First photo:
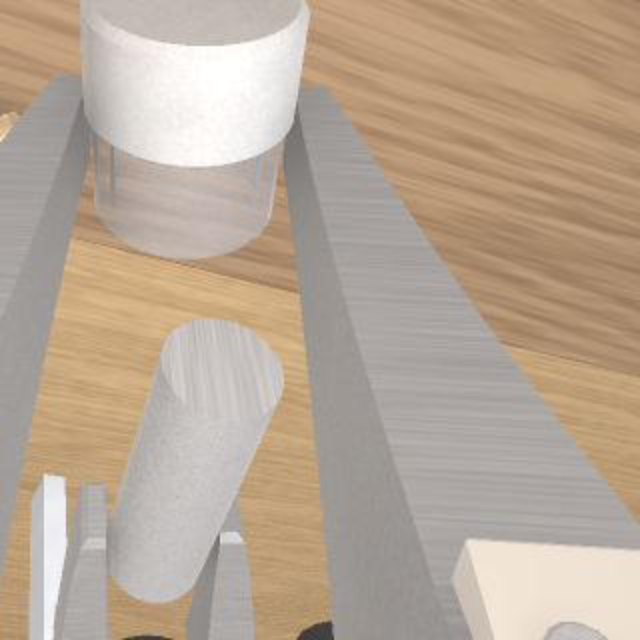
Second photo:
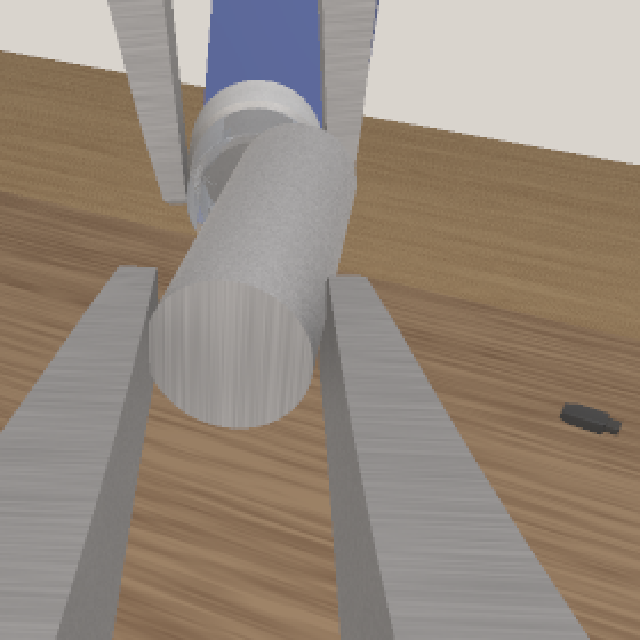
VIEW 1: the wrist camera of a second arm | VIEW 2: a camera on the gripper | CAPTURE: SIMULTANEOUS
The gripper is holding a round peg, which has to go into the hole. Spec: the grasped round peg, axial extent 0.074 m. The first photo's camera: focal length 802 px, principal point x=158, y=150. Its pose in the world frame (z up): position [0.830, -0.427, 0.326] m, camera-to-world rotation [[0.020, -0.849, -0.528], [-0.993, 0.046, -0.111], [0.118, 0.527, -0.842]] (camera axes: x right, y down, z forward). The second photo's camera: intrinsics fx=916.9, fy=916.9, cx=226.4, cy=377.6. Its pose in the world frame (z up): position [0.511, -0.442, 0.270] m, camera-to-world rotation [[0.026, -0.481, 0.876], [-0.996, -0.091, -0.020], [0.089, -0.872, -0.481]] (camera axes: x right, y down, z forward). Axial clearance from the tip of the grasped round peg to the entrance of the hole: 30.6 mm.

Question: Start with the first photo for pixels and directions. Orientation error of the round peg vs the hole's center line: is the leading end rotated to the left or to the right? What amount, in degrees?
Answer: 10° right
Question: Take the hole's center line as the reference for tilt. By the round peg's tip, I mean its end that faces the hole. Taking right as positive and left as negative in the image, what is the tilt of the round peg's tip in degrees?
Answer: 10°
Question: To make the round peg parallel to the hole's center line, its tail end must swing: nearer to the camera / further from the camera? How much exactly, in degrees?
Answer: 1° further
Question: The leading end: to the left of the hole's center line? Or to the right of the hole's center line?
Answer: right
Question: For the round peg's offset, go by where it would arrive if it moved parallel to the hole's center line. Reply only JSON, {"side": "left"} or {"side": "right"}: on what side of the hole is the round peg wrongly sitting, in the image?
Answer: {"side": "right"}
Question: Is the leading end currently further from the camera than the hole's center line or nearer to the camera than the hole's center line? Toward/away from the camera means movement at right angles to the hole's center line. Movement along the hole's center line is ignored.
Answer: nearer
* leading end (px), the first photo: x=222, y=366
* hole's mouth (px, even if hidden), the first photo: x=182, y=198
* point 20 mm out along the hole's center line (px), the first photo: x=178, y=270
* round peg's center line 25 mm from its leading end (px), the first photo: x=195, y=438
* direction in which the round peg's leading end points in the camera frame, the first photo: [0.20, -0.80, -0.57]
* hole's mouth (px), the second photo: x=255, y=201
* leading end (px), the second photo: x=296, y=182
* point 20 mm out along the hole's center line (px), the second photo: x=255, y=234
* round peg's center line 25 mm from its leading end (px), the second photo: x=278, y=228
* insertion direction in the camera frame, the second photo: [0.03, -0.55, 0.84]
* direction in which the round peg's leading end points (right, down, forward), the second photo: [0.20, -0.53, 0.82]
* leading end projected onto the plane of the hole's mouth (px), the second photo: x=292, y=136
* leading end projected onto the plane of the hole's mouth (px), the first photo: x=235, y=258
